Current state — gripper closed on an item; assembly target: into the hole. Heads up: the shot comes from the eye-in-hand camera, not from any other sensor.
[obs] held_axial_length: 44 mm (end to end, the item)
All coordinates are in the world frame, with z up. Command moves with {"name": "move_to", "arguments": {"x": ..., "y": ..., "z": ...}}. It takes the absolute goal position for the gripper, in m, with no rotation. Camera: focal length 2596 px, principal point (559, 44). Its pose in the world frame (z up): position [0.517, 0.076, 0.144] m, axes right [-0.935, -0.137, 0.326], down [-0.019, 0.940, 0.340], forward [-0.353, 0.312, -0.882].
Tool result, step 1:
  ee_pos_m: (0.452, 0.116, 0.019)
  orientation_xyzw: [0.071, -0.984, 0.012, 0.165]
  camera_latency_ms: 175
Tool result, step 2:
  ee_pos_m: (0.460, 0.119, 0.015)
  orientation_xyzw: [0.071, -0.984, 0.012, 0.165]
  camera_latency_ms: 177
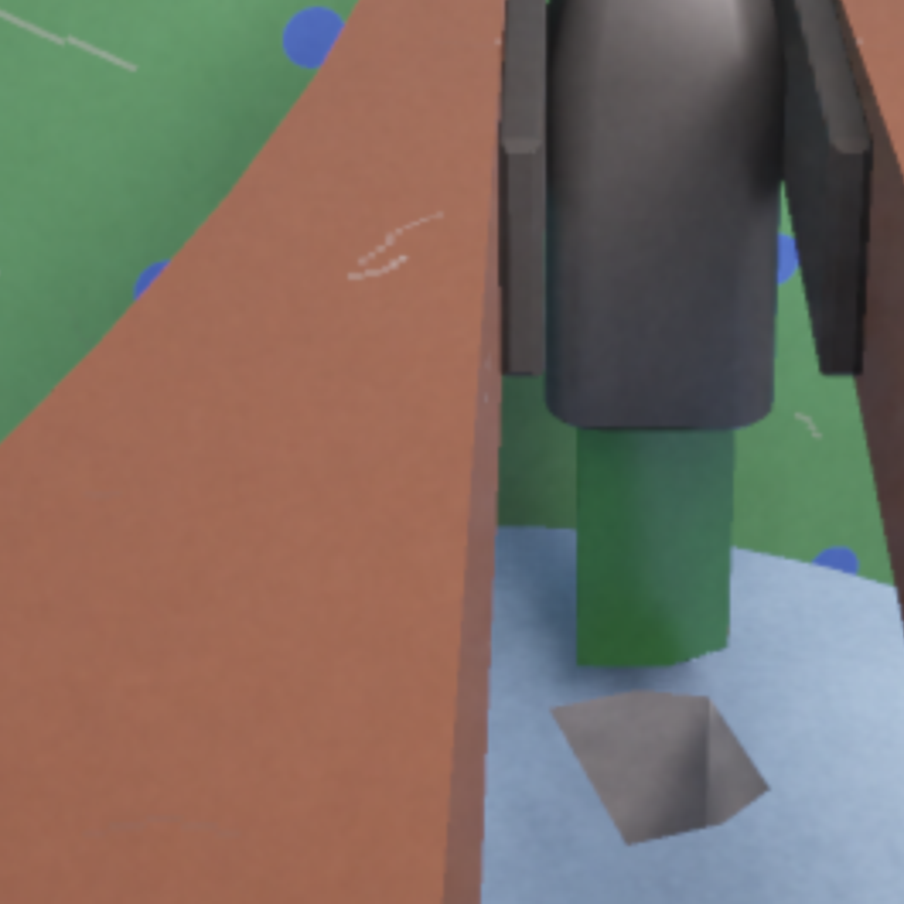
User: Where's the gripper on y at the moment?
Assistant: 0.119 m

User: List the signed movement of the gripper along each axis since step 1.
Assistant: (0.008, 0.003, -0.004)

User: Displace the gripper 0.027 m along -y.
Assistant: {"name": "move_to", "arguments": {"x": 0.460, "y": 0.092, "z": 0.015}}

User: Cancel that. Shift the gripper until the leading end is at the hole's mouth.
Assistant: {"name": "move_to", "arguments": {"x": 0.463, "y": 0.122, "z": 0.026}}
